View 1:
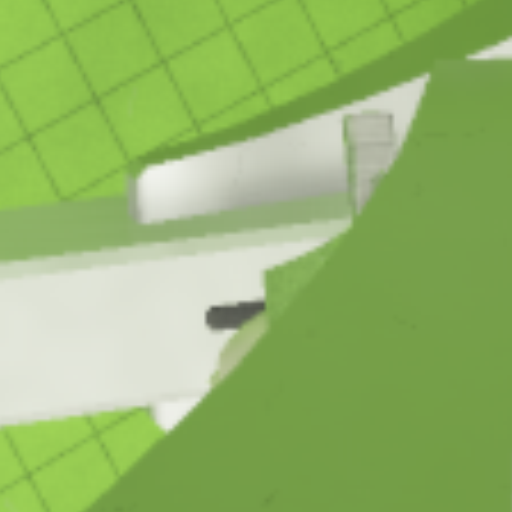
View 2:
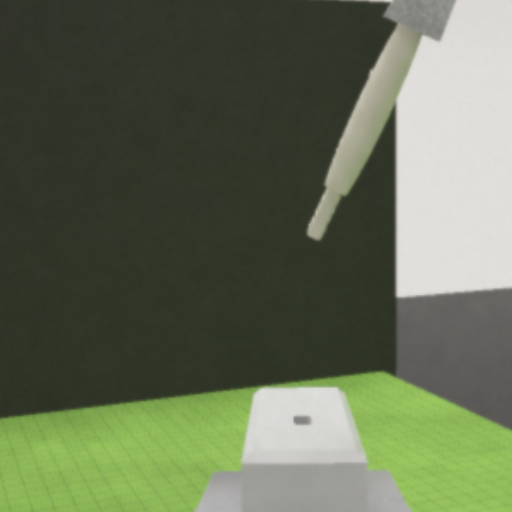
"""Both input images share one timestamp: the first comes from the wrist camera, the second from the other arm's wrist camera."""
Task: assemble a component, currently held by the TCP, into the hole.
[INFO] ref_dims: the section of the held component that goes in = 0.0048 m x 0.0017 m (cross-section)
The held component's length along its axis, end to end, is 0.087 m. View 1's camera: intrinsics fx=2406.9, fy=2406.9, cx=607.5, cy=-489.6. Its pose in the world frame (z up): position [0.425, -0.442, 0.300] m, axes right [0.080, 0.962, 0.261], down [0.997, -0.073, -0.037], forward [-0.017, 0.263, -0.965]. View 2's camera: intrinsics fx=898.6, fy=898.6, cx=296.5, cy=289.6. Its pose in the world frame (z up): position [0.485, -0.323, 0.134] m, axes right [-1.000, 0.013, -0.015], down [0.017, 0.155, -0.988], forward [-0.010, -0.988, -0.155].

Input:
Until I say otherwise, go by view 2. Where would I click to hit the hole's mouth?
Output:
(302, 420)
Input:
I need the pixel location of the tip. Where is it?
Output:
(314, 233)
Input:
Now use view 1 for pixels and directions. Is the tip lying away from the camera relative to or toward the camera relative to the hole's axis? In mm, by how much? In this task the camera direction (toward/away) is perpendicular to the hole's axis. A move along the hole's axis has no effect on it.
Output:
toward, 1.4 mm
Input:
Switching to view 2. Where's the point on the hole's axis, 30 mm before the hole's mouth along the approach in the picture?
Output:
(301, 161)
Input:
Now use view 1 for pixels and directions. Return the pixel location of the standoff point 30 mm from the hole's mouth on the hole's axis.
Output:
(252, 440)
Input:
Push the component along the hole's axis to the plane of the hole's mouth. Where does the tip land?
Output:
(232, 298)
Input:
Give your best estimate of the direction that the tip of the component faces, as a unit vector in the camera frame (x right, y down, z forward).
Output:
[-0.36, 0.46, 0.81]
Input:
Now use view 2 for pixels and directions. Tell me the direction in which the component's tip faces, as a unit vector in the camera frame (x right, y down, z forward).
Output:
[-0.41, 0.86, 0.29]
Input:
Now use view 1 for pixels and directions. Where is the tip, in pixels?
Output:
(241, 382)
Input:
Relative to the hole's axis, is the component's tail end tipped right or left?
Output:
right
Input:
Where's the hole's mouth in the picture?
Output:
(238, 315)
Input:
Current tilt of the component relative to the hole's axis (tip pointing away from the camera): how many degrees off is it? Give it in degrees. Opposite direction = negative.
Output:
24.4
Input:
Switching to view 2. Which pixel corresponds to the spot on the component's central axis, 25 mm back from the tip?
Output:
(411, 27)
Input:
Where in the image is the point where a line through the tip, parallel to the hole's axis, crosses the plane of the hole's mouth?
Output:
(314, 419)
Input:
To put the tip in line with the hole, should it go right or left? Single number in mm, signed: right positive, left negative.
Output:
-1.4
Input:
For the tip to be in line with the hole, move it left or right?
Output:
left
